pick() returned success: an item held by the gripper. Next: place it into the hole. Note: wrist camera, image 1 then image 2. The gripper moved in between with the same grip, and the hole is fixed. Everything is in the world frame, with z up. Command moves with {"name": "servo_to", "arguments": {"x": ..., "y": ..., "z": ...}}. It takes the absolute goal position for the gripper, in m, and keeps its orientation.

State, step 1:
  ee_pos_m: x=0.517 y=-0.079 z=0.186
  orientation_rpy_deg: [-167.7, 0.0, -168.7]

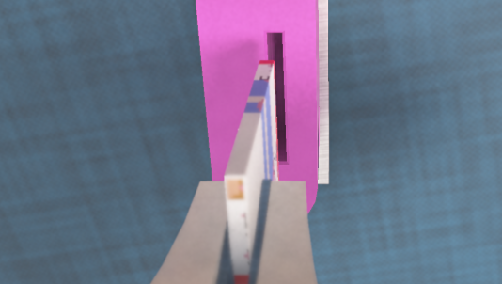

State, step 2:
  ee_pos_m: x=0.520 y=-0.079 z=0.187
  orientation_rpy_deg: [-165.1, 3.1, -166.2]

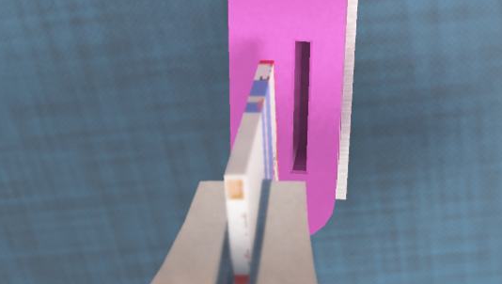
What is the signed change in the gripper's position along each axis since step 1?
x=0.003 y=0.000 z=0.001

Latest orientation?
[-165.1, 3.1, -166.2]

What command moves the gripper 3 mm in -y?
{"name": "servo_to", "arguments": {"x": 0.520, "y": -0.082, "z": 0.187}}
